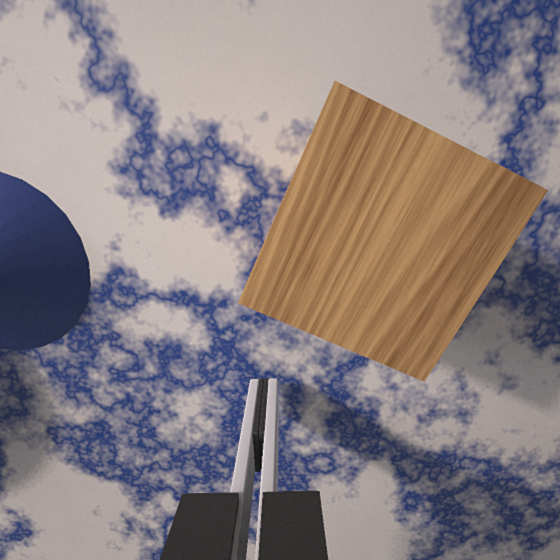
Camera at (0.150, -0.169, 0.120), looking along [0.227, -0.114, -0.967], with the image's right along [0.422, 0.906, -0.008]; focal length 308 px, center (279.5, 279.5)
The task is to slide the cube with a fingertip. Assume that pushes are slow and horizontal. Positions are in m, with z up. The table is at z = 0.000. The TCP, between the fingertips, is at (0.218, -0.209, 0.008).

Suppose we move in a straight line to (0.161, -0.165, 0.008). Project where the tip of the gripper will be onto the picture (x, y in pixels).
(306, 222)

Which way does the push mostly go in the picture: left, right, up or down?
up

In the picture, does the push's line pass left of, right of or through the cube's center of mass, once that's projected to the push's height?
Left of it

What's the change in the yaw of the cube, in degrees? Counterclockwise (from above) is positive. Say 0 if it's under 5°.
-24

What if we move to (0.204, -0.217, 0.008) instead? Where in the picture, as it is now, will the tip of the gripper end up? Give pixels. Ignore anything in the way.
(233, 373)

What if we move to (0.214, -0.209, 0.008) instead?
(260, 385)

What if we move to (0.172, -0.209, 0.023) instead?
(203, 312)

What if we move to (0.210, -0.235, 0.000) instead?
(206, 390)
